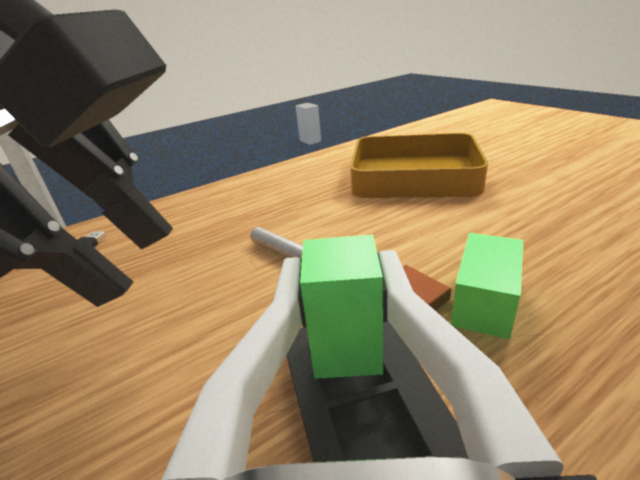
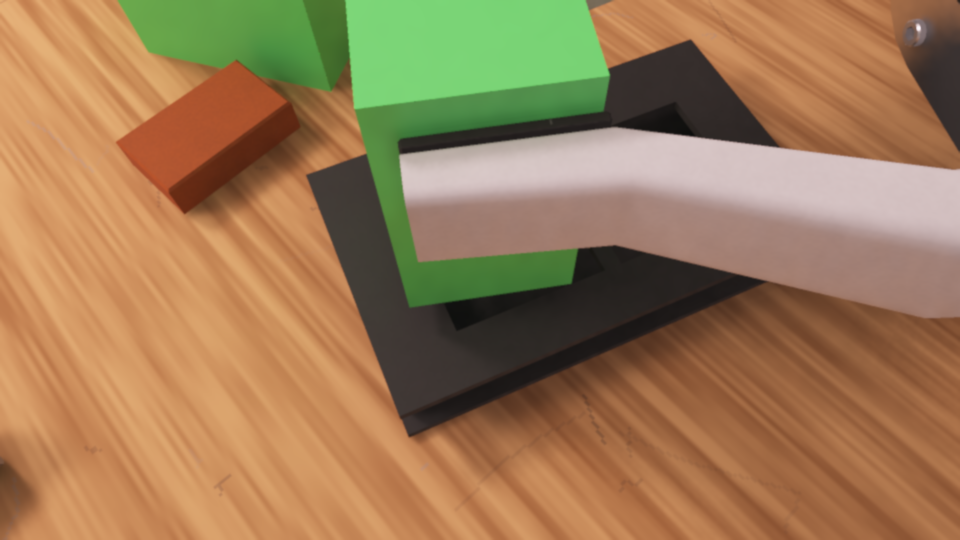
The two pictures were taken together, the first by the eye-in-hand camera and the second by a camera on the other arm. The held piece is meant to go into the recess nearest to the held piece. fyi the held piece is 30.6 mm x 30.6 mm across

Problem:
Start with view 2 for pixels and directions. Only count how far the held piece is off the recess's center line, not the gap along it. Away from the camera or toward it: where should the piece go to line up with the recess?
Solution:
Away from it
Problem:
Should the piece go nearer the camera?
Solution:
No
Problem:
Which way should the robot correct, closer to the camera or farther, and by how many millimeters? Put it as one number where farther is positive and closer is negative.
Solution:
+0.9 mm
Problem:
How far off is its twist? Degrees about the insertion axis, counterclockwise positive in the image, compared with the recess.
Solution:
-15
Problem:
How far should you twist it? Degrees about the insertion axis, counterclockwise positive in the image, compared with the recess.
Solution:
+15
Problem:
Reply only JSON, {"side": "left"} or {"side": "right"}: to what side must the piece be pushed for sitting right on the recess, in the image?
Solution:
{"side": "right"}
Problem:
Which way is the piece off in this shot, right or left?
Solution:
It's off to the left.
